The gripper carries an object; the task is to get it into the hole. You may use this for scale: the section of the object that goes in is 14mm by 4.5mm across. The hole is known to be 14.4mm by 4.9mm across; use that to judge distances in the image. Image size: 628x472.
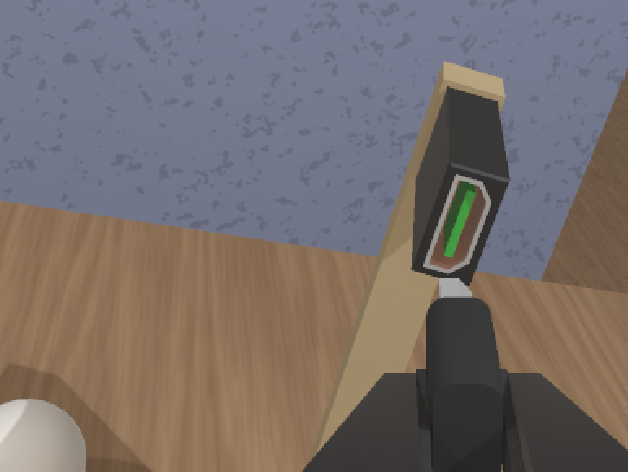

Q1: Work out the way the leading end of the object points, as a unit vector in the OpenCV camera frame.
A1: [0.01, -0.23, 0.97]
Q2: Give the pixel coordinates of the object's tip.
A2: [454, 323]
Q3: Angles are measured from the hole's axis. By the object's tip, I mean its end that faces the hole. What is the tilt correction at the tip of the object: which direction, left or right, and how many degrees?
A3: Right, 2°
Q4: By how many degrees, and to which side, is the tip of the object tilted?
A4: 2° to the left
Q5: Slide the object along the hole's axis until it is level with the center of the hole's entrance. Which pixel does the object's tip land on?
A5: [453, 289]
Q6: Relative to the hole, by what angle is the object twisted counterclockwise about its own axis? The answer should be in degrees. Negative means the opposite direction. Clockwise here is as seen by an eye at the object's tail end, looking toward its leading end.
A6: 17
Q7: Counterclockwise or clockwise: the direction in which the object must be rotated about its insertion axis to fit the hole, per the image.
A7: clockwise
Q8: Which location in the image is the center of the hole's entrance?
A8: [459, 227]
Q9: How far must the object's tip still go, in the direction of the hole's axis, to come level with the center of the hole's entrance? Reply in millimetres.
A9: 8.7 mm
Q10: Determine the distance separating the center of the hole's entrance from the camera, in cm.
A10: 13.8 cm
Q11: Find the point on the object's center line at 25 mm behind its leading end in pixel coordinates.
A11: [465, 431]
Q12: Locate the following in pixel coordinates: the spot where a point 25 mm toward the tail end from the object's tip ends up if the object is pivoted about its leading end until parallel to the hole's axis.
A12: [457, 450]
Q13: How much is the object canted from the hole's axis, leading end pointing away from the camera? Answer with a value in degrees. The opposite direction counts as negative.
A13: 6
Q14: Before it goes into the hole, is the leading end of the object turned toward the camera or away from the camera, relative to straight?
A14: away
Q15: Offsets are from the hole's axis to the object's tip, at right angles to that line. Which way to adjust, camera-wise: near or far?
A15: Near.
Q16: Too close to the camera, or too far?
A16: Too far.
